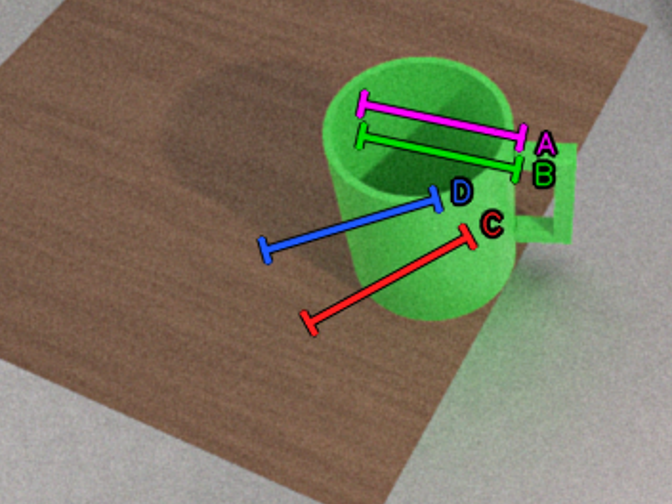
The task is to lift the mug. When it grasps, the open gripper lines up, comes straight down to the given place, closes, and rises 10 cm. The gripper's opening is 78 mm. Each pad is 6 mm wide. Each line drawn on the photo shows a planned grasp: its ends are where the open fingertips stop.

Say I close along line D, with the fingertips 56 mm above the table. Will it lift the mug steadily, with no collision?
Yes.
